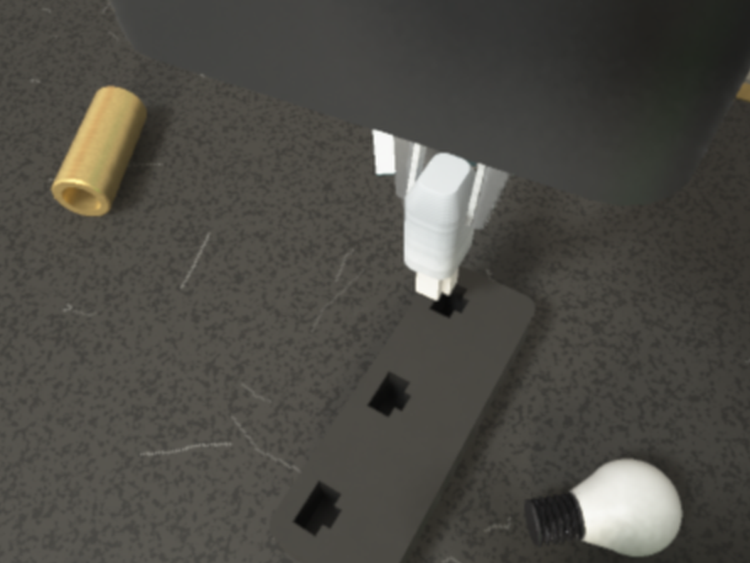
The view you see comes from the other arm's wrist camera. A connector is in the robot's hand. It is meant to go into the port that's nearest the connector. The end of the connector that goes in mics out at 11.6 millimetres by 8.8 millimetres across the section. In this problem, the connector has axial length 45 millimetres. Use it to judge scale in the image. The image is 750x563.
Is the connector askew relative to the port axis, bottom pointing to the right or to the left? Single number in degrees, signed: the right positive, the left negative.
0
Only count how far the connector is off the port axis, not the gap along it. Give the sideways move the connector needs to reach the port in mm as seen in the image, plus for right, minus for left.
+4.3 mm
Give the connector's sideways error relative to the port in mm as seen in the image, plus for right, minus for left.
-4.3 mm
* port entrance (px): (448, 298)
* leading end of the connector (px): (435, 280)
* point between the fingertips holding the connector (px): (440, 209)
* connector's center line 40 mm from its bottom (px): (443, 188)
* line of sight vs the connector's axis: 34°
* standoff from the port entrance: 9.4 mm
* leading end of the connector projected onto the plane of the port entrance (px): (434, 297)
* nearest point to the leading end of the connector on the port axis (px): (450, 281)
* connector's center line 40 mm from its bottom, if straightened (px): (442, 188)
